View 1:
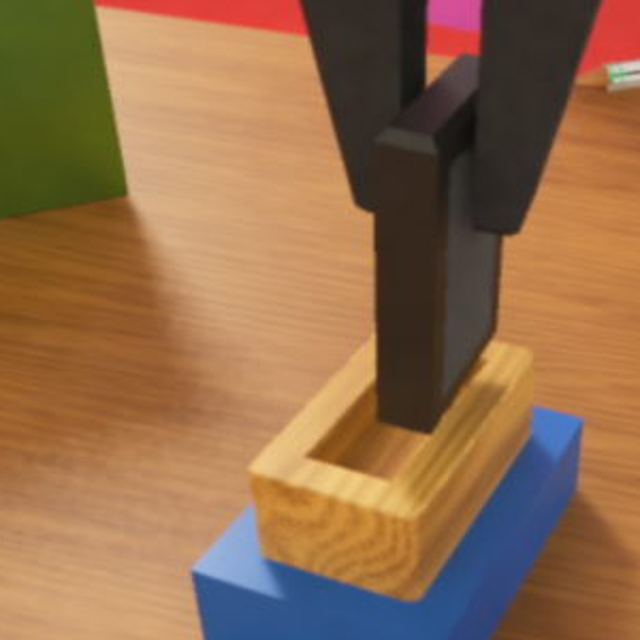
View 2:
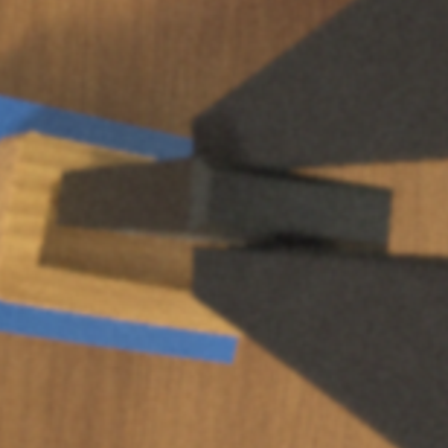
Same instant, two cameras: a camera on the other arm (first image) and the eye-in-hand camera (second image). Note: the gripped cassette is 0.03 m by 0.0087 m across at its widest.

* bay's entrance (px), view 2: (144, 240)
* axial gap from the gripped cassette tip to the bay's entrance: 4 mm
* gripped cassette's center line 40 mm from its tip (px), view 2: (275, 208)
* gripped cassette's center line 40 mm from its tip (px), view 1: (447, 139)
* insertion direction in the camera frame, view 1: [-0.06, 0.76, 0.64]
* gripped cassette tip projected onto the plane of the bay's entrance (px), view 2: (130, 208)
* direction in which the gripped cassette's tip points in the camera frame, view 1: [-0.08, 0.74, 0.67]
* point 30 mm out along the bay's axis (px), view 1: (397, 232)
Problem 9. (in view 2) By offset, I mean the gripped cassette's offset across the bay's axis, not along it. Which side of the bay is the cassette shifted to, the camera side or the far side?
The camera side, 3 mm.
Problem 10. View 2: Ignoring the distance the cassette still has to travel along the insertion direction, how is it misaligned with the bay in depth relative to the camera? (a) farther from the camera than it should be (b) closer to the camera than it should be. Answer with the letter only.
b
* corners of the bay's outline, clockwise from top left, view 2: (55, 181), (239, 218), (225, 295), (40, 263)
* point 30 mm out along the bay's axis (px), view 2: (230, 254)
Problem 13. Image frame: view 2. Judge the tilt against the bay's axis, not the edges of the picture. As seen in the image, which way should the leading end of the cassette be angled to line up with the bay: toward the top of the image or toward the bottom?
top
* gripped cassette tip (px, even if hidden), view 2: (140, 208)
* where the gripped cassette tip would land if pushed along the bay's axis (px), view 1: (439, 401)
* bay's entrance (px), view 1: (402, 406)
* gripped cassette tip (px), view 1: (439, 381)
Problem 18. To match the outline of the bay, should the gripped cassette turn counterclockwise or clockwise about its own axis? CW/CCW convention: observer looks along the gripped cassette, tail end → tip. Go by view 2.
clockwise
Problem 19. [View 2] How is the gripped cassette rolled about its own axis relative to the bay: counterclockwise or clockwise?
counterclockwise
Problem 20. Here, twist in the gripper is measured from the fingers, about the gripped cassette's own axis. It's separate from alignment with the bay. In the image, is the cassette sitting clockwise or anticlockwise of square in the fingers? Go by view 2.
clockwise
